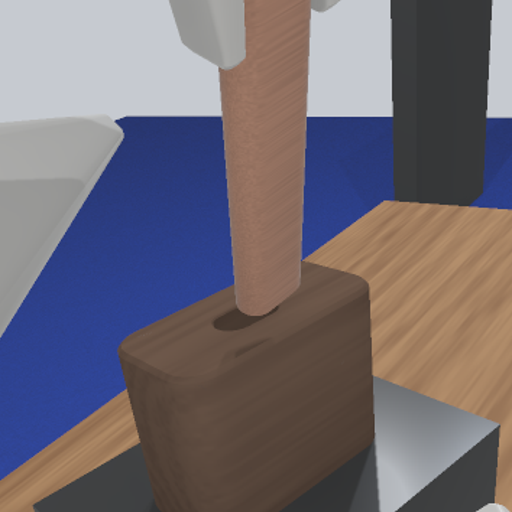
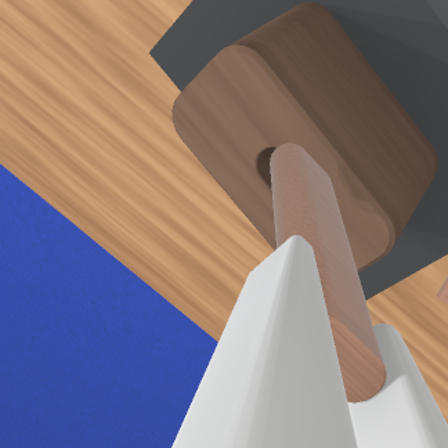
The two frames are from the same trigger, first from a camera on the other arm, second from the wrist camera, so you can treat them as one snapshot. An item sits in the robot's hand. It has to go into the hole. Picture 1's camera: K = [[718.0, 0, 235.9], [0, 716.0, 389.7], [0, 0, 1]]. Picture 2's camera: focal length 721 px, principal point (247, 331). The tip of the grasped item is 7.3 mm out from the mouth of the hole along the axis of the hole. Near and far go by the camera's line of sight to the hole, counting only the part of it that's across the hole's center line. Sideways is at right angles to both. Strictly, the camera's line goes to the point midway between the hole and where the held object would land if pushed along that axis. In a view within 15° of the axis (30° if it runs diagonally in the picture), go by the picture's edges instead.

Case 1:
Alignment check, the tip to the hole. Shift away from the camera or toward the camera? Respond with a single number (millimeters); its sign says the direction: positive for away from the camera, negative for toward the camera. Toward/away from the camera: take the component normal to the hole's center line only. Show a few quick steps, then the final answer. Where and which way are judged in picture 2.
Picture 2: tip at (300, 173), hole at (285, 180)
Picture 1: tip at (268, 292), hole at (245, 314)
Let g be the gap along the axis, d the offset away from picture 2's camera, and s the offset to the right in picture 2
s ≈ 1.4 mm
In picture 2 it looks -3.1 mm out along the axis: 0.54 g + 0.84 d - 0.01 s = -3.1
In picture 1 it looks 3.6 mm out along the axis: 0.9 g + 0.3 d - 0.31 s = 3.6
Solving: g = 7.3 mm, d = -8.3 mm
Answer: 8.3
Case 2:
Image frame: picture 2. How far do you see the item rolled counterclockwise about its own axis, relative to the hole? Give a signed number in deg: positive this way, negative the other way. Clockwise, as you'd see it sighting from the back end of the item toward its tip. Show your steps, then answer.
Across its tip, its midline runs from (286, 186) to (315, 160)
Matched to the hole, that would run from (286, 186) to (315, 160)
So it's rolled about 0°
Answer: 0
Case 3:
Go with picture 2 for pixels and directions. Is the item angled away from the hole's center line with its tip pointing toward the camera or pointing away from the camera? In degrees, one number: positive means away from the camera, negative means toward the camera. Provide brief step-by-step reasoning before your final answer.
Tip at (300, 173)
50 mm back along its center line: (323, 291)
If it were straight, that would be at (178, 303)
The difference has a component of 86.5 px toward the camera
At about 5.21 px/mm, that's 86.5 / 5.21 = 16.6 mm
Its back end leans asin(16.6 / 50) = 19° that way, so its tip points away from the camera
Answer: 19
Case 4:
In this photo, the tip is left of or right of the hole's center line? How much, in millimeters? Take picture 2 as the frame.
right, 1.4 mm
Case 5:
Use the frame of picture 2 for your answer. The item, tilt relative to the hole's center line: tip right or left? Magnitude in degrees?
left, 16°
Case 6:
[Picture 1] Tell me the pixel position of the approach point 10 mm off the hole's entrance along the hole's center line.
(239, 269)
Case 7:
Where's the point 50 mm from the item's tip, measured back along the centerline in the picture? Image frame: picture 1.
(264, 51)
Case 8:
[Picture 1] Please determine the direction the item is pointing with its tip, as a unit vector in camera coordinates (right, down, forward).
[0.05, 0.55, 0.84]
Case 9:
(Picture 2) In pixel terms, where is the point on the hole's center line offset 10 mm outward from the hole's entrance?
(266, 199)
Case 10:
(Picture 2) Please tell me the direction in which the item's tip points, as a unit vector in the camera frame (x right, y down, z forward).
[0.00, -0.52, 0.85]
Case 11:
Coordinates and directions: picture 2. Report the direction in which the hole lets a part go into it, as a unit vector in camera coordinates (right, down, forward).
[0.42, -0.55, 0.73]
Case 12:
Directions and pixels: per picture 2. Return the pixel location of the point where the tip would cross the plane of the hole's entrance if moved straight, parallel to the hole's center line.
(313, 160)
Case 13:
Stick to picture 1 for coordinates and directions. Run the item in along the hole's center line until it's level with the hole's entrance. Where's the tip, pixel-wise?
(272, 325)
